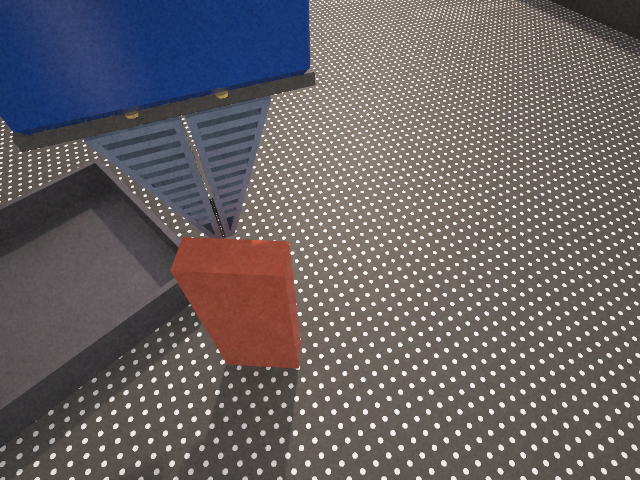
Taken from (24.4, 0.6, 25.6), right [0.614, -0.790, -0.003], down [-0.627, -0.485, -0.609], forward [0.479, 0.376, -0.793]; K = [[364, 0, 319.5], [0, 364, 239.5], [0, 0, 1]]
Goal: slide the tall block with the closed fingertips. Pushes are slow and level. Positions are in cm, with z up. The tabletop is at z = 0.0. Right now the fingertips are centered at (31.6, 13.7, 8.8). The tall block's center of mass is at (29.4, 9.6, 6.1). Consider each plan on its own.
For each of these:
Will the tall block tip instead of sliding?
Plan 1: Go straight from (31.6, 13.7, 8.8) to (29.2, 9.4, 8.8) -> Yes.
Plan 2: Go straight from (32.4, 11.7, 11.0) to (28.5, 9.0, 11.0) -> Yes.
